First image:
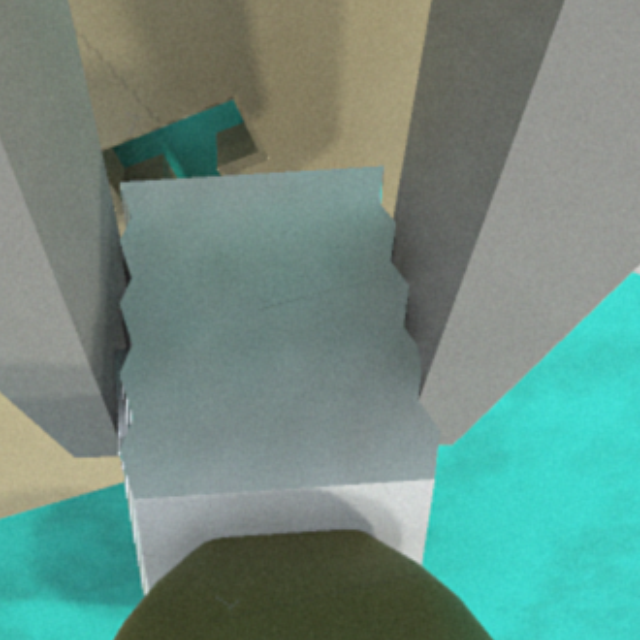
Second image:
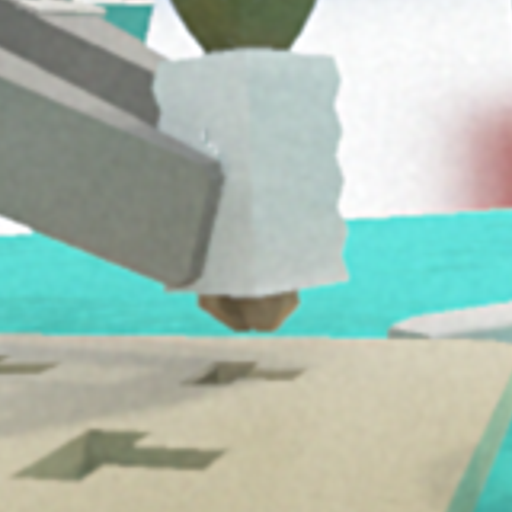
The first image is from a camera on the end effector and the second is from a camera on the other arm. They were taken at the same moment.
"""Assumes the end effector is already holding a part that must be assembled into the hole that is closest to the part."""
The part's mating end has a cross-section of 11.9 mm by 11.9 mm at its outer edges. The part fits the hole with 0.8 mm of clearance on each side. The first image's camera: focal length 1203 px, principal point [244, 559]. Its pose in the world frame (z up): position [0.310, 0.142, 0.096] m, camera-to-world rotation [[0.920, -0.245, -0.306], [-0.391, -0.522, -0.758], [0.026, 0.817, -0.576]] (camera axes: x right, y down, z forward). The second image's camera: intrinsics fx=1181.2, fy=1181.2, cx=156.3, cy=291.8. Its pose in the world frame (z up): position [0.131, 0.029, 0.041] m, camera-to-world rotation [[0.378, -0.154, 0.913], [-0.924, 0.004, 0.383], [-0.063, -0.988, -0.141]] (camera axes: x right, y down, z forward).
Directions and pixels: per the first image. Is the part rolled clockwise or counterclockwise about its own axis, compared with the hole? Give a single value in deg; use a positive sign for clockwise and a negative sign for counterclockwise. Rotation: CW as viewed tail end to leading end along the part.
21.4

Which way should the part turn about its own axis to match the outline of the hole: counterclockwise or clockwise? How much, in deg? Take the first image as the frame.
Counterclockwise, 21.4°

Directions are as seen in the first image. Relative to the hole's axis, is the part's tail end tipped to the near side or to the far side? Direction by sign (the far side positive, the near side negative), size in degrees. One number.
-1.0

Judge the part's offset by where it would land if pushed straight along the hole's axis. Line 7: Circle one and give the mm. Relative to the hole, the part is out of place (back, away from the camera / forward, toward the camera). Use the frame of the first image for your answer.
Forward, toward the camera, 1.8 mm

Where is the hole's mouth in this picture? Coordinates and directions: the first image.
[194, 191]

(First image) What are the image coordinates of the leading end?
[249, 210]

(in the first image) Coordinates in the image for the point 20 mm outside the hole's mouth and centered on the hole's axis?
[194, 350]

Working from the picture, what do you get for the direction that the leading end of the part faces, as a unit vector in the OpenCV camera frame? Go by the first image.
[-0.06, -0.81, 0.59]

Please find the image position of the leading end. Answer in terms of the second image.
[258, 331]

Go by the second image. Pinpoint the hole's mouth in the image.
[247, 373]

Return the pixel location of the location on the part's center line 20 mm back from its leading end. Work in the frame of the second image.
[252, 187]

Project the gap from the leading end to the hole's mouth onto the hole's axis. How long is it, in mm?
4.9 mm

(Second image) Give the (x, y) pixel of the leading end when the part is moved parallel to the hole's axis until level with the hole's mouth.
[260, 365]

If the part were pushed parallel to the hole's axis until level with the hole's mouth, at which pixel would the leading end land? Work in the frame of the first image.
[248, 173]
